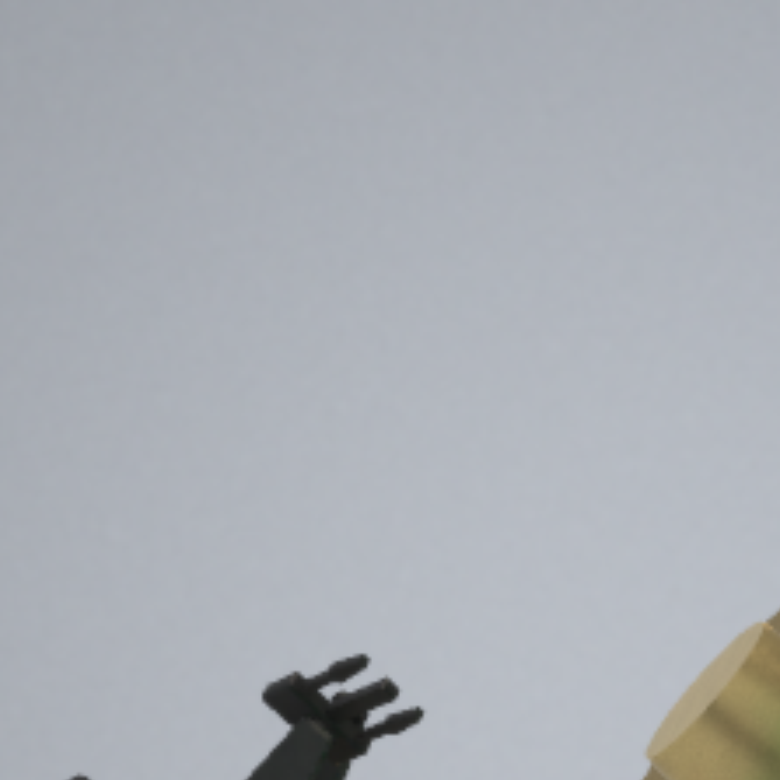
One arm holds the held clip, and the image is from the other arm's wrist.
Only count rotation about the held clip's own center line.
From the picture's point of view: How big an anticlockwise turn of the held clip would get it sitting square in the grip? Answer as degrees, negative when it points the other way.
-19.5

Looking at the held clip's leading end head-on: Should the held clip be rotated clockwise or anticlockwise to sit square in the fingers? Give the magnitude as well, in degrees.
19.5° clockwise

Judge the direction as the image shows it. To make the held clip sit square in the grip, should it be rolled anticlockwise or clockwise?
Clockwise

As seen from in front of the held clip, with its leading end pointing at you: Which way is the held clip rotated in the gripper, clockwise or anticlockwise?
Anticlockwise
